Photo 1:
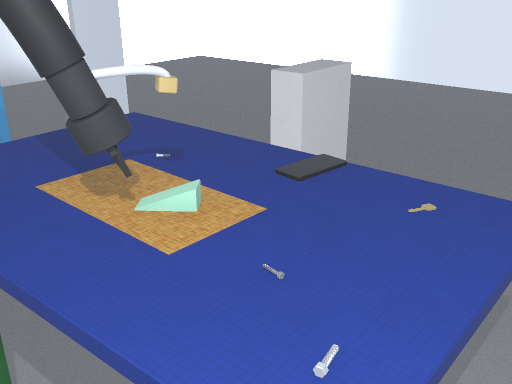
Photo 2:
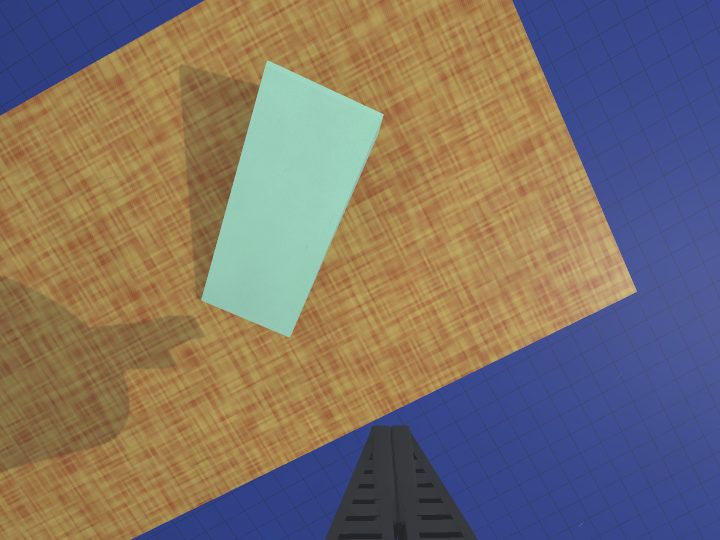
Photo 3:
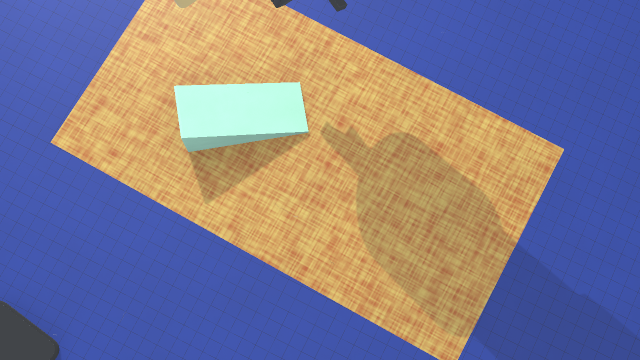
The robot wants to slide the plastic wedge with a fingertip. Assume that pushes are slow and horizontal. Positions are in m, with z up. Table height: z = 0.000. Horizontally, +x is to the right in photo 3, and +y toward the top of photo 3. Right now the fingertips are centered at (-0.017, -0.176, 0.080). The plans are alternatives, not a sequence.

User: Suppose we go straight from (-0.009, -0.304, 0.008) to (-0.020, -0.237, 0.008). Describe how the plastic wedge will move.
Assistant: It slides, and turns counterclockwise by about 30° (seen from above).

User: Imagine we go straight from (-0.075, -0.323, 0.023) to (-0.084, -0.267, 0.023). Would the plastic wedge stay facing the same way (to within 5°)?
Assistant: No

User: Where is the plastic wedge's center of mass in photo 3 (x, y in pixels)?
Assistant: (225, 115)

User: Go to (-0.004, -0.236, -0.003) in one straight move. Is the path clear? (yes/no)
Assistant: no

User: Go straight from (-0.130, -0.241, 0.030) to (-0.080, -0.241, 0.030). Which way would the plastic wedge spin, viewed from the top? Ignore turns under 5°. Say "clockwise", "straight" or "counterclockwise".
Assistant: clockwise

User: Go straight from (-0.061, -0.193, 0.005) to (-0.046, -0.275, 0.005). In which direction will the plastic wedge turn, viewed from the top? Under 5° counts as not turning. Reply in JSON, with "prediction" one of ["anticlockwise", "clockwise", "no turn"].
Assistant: {"prediction": "clockwise"}

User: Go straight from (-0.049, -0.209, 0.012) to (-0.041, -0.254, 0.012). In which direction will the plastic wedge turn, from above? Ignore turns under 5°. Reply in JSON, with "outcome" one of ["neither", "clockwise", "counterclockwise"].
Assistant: {"outcome": "clockwise"}

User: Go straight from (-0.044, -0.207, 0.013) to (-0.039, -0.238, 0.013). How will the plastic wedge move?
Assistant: It slides, and turns clockwise by about 20° (seen from above).

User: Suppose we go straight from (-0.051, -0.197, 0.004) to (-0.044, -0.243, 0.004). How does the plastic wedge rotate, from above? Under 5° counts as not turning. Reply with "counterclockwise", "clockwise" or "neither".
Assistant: clockwise

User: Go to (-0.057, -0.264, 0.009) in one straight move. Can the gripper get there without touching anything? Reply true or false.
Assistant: false

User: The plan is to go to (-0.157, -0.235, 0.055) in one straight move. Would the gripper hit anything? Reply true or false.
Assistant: false
